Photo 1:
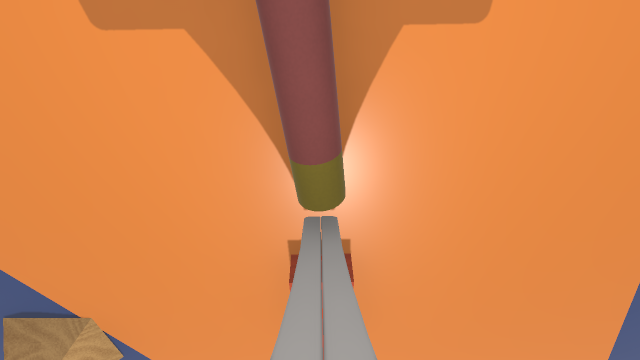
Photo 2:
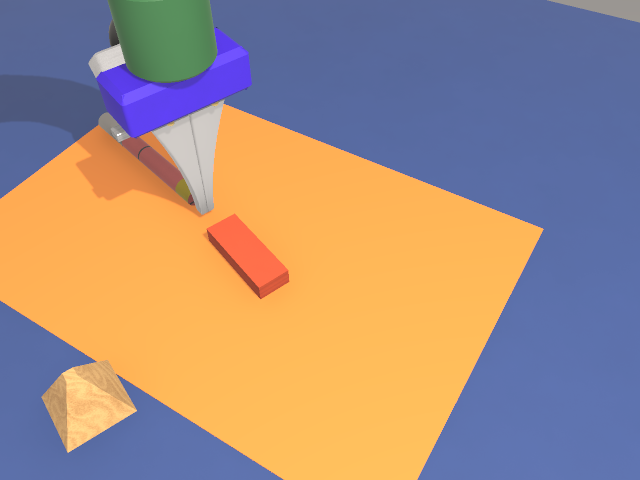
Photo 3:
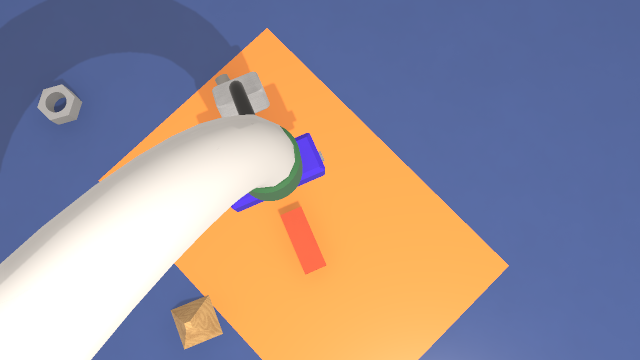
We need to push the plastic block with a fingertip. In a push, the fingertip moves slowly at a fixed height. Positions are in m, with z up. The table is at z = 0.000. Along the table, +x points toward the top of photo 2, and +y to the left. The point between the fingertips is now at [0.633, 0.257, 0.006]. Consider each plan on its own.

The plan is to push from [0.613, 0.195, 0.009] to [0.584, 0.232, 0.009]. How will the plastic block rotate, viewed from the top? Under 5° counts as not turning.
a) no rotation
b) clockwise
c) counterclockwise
c

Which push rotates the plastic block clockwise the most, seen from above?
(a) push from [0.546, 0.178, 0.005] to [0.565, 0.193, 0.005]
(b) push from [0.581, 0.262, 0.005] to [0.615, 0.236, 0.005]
(b)

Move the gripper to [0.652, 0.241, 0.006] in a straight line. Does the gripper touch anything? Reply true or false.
false

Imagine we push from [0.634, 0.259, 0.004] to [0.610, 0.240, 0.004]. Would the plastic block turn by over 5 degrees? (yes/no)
no

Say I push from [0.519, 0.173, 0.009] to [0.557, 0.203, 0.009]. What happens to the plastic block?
It slides along with almost no turn.

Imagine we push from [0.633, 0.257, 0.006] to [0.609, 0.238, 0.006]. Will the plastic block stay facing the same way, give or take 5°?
Yes

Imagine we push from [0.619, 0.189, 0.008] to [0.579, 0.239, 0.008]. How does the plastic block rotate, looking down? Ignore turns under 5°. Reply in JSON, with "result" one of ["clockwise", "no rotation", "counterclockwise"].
{"result": "counterclockwise"}

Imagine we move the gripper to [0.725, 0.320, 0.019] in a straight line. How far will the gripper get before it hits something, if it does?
About 0.010 m

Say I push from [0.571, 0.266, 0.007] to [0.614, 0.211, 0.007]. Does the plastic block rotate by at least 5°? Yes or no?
Yes

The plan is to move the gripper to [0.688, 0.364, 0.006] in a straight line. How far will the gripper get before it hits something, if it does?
About 0.012 m
